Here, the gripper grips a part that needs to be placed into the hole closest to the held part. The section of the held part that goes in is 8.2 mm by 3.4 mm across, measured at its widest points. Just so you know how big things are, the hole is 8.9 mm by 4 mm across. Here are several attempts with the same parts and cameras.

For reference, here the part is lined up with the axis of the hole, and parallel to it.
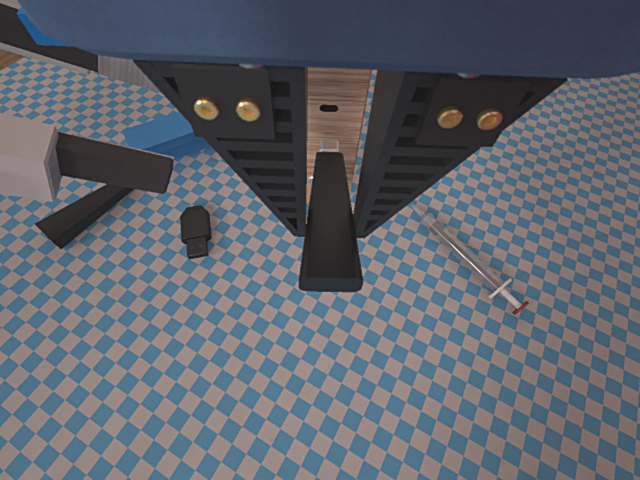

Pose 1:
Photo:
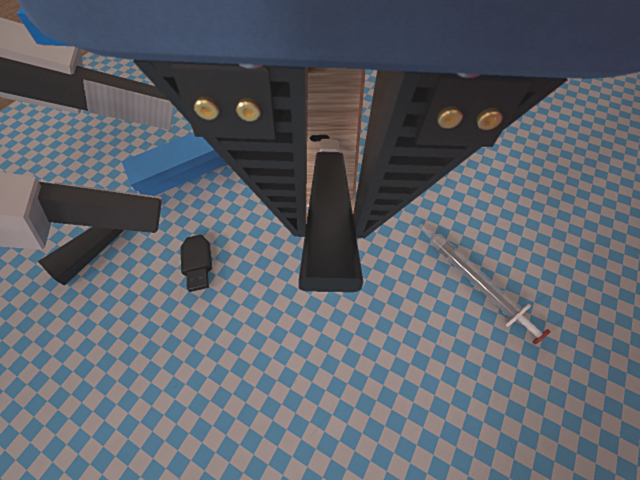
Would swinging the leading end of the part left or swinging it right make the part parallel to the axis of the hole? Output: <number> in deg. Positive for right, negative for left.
0
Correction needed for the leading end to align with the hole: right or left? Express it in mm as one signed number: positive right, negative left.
-4.2
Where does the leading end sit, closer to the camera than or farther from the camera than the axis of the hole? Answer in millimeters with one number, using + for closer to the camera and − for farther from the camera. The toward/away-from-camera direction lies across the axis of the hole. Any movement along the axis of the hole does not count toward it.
+0.4
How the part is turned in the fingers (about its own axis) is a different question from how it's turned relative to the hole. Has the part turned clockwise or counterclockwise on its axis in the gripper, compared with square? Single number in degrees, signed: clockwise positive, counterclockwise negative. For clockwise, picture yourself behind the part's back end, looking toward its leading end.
0
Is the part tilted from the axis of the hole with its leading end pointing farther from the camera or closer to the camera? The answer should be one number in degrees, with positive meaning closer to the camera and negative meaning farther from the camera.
0
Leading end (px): [329, 141]
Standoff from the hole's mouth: 2.7 mm
